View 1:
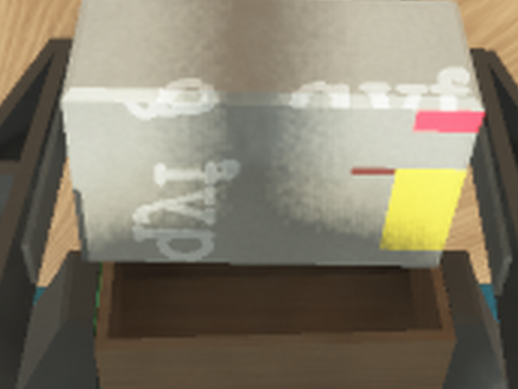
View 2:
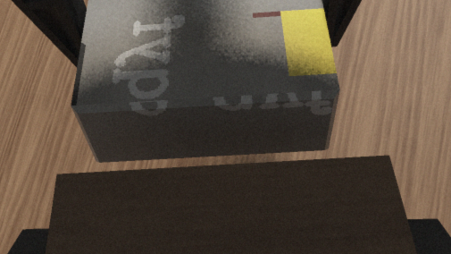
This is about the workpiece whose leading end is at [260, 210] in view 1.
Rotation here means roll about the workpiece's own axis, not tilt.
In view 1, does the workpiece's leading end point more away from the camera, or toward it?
Away

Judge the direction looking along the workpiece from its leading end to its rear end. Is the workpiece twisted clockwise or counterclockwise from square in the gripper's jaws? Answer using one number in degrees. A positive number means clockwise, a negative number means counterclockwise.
2.0

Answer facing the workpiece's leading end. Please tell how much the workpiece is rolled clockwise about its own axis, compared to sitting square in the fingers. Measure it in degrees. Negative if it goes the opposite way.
2.0

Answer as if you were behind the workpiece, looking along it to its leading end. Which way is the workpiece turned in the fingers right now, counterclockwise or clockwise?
Counterclockwise
